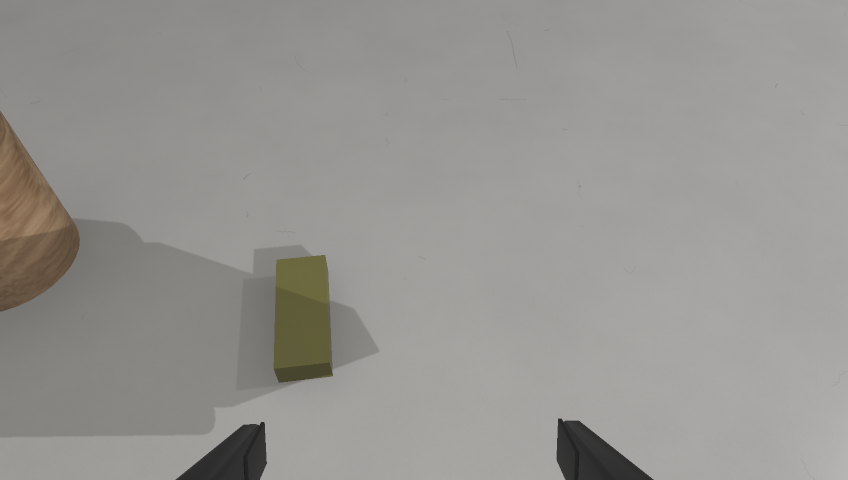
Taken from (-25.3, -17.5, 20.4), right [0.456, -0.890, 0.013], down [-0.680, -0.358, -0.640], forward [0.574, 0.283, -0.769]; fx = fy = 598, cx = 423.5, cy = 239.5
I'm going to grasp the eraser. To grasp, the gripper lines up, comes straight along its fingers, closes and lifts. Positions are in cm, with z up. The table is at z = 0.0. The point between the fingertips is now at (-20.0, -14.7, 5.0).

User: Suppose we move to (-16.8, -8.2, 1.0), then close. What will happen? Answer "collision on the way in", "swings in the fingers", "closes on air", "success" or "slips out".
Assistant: success

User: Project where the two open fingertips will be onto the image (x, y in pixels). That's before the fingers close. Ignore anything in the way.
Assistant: (196, 328) and (400, 327)

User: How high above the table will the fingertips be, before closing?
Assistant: 1.0 cm

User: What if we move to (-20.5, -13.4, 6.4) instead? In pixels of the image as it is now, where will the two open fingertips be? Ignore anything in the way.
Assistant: (200, 417) and (512, 413)

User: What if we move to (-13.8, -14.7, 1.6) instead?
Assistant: (387, 329) and (595, 327)

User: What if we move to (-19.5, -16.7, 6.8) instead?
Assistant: (337, 433) and (662, 429)
